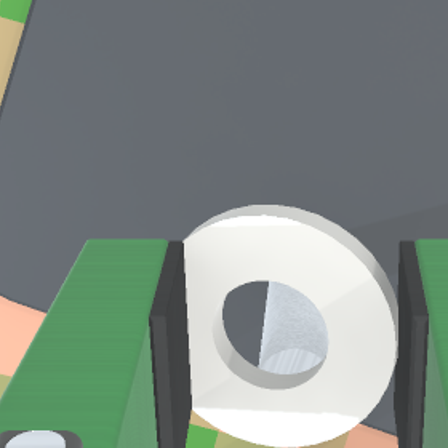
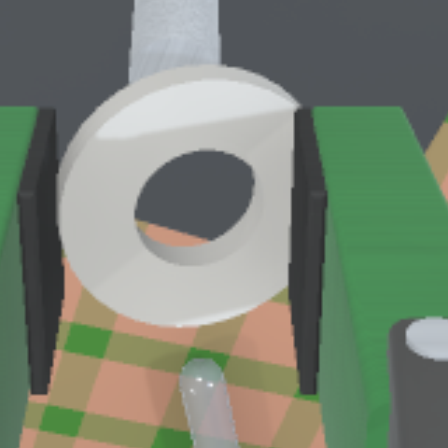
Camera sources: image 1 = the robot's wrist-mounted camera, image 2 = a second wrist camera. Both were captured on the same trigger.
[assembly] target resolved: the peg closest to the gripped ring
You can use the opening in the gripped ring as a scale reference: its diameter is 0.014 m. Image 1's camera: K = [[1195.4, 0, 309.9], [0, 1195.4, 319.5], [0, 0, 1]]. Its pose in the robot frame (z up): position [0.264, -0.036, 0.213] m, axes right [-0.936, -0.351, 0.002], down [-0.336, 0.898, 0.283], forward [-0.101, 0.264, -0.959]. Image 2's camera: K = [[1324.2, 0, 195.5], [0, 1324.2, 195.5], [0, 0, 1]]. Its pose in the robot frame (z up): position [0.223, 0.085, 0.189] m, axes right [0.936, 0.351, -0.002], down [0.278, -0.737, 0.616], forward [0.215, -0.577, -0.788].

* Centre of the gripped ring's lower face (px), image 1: (278, 321)
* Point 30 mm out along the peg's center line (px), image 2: (169, 261)
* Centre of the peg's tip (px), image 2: (174, 77)
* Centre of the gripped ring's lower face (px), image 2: (191, 190)
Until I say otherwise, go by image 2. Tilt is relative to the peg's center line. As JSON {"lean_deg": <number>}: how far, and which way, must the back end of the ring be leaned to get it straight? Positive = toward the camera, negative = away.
{"lean_deg": -9}
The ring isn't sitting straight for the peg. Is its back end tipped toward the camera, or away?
Toward
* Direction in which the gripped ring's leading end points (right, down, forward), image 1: [0.23, -0.41, 0.88]
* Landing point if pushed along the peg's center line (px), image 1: (279, 307)
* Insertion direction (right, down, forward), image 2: [0.00, -0.62, 0.79]
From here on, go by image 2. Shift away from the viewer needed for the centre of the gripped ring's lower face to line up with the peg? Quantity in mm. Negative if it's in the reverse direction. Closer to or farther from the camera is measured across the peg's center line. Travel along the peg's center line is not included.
-10.3
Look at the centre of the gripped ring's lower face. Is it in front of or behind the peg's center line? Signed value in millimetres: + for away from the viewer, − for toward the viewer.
10.3
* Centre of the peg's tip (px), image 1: (294, 385)
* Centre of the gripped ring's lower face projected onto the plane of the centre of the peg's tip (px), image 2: (191, 155)
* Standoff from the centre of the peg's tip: 6.4 mm
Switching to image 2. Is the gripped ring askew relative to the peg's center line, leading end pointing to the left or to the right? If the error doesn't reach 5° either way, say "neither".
Left
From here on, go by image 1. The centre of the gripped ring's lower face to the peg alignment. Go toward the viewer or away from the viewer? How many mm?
10.2 mm away
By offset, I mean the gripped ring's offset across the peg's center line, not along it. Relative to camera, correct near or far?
Far
